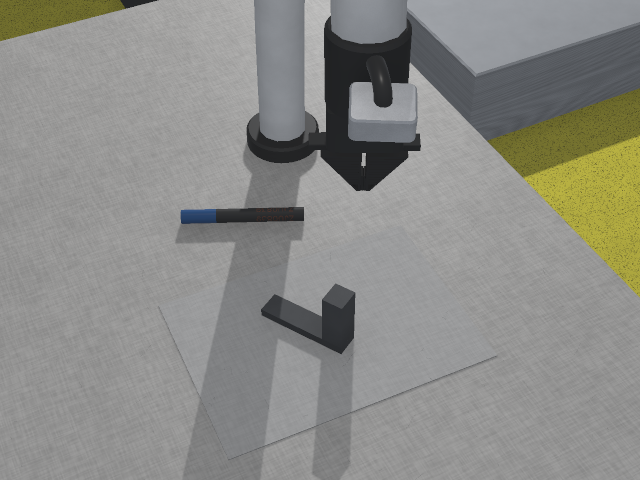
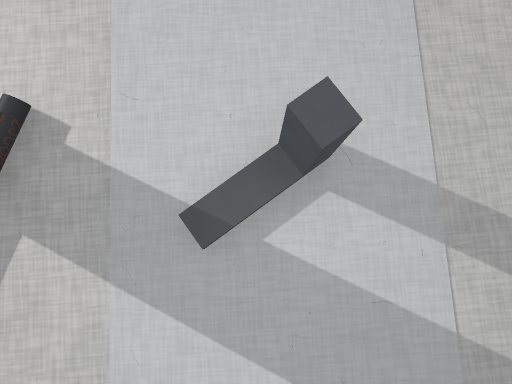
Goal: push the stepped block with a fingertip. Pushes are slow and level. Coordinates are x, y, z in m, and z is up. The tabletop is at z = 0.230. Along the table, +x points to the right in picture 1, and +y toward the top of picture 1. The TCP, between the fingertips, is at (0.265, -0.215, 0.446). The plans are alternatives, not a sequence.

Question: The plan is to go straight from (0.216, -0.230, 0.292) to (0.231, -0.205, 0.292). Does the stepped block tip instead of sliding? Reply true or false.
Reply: true

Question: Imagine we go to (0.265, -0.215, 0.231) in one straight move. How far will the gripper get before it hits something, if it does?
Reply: About 0.147 m

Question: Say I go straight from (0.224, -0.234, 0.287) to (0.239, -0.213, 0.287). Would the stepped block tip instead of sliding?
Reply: Yes.
